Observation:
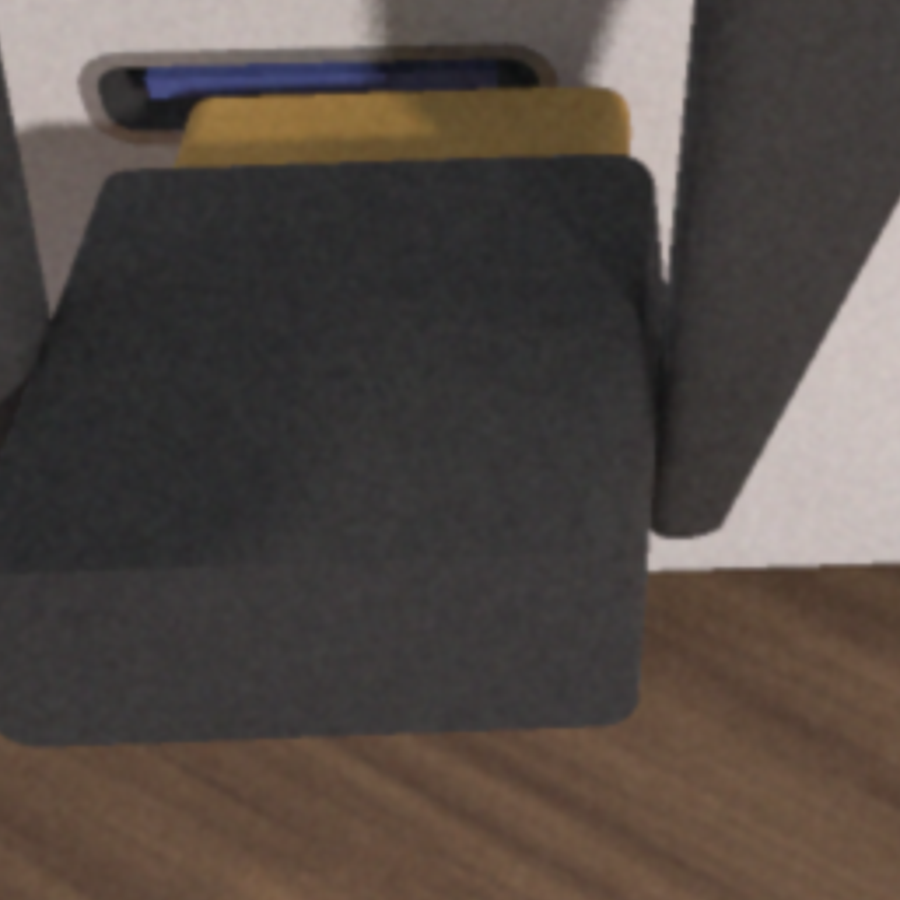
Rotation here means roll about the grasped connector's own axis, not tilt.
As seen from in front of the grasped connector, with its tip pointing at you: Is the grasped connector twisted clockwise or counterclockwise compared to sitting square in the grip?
Clockwise

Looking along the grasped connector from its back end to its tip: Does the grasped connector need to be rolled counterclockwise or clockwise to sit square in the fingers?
Clockwise

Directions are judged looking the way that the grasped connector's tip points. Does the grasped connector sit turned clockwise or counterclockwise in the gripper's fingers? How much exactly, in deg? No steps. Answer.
8° counterclockwise

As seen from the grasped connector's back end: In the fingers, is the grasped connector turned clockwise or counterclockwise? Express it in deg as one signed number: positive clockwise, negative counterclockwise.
-8
